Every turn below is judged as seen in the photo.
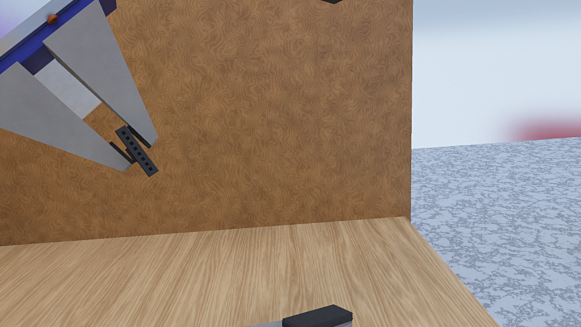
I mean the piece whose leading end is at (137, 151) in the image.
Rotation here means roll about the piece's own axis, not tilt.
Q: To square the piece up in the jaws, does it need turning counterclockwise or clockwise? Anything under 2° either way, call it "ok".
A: Counterclockwise
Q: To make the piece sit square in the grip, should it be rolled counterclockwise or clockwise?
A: Counterclockwise
